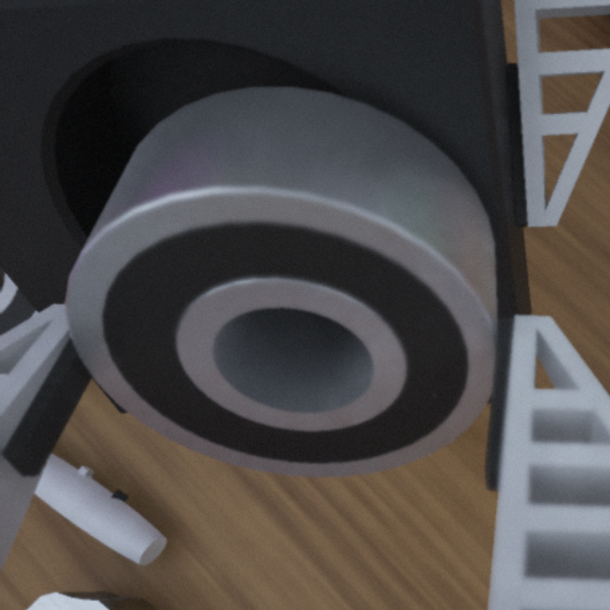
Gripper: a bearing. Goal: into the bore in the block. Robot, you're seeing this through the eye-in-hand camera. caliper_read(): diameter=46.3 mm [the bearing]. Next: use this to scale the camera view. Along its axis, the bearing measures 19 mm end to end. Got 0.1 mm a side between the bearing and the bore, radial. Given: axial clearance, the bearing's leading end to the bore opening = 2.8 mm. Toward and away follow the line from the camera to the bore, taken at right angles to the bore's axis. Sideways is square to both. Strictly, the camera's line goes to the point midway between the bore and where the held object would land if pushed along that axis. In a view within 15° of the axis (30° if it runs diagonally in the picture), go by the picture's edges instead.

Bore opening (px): (251, 228)
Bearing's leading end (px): (316, 259)
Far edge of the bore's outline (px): (217, 336)
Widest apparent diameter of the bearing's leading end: 384 px
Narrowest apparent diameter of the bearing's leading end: 279 px
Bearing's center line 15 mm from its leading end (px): (299, 342)
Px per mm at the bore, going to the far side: 5.7
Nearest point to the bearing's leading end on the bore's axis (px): (245, 242)
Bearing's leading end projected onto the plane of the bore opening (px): (321, 245)
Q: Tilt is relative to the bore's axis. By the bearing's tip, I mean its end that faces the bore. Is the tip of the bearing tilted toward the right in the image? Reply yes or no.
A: no
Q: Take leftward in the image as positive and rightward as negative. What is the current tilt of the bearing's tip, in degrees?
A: 3.4°
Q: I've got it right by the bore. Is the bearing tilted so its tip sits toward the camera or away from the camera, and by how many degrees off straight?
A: Tip away from the camera, 2.8°
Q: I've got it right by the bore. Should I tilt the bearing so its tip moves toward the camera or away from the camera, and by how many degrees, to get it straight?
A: Tip toward the camera, 2.8°
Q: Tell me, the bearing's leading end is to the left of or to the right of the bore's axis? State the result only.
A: Right
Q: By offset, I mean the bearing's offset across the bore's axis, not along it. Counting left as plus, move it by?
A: 8.7 mm
